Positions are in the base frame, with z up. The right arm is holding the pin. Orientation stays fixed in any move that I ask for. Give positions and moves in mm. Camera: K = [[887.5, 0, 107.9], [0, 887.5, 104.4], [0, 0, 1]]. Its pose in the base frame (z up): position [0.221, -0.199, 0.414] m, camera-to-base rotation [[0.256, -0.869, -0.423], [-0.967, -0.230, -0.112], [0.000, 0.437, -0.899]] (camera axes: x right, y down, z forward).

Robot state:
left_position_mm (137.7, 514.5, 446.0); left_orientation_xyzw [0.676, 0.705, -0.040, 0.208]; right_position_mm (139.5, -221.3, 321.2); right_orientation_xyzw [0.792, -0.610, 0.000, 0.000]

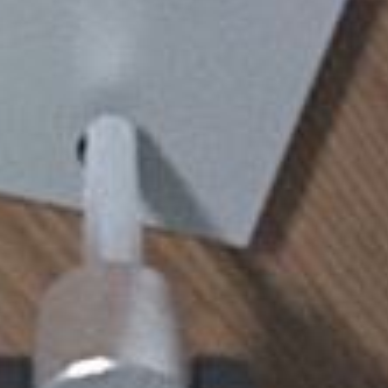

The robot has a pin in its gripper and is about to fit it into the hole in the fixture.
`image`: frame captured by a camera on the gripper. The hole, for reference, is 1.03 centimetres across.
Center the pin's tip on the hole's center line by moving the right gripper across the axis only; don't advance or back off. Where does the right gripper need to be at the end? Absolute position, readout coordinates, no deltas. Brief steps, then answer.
Now at (139.5, -221.3, 321.2)
Move by (-8.4, 0.2, 0.0)
x: 139.5 - 8.4 = 131.1
y: -221.3 + 0.2 = -221.1
z: 321.2 + 0.0 = 321.2
So: (131.1, -221.1, 321.2)

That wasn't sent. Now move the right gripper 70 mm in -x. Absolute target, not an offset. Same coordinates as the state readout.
(69.5, -221.3, 321.2)
